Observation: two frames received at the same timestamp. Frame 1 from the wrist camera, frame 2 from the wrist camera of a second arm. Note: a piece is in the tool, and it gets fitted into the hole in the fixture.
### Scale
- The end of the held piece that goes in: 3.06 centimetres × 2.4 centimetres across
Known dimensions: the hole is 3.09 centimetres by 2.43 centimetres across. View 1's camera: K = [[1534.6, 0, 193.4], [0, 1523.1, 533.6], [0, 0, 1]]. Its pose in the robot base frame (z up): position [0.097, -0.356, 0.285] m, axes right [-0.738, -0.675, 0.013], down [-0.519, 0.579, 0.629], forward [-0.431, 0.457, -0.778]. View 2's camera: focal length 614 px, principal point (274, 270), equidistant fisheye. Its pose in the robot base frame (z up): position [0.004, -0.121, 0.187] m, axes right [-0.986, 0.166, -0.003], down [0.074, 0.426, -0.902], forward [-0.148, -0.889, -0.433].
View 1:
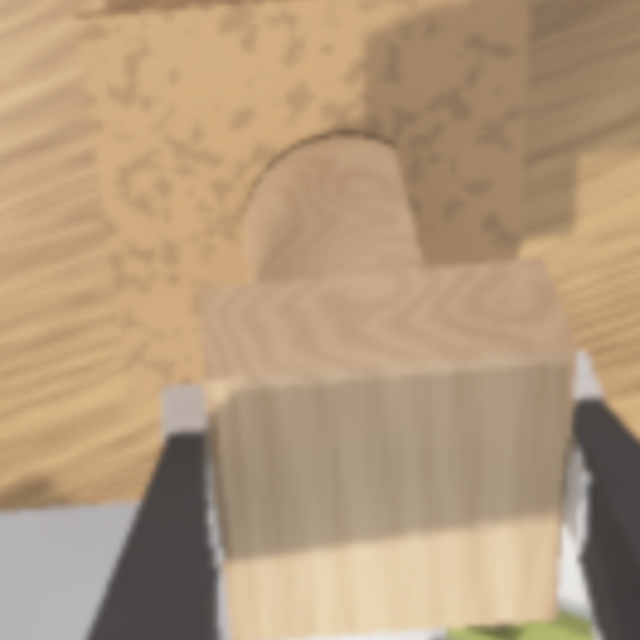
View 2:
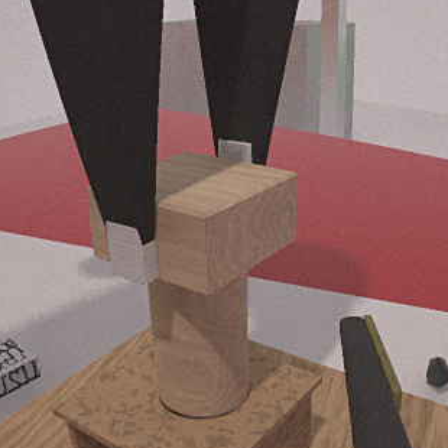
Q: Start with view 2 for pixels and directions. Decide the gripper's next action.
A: It's lined up and straight, so guide it straight in.
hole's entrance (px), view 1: (339, 221)
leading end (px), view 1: (339, 225)
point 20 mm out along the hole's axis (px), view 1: (351, 283)
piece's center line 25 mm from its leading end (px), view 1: (355, 307)
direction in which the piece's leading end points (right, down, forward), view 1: [-0.02, -0.64, 0.77]
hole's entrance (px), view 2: (203, 390)
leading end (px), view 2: (203, 387)
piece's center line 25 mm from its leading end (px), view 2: (199, 324)
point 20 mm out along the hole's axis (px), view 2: (200, 341)
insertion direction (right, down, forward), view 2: [0.00, 0.90, 0.43]
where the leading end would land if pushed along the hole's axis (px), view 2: (203, 391)
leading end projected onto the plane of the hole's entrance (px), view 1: (339, 221)
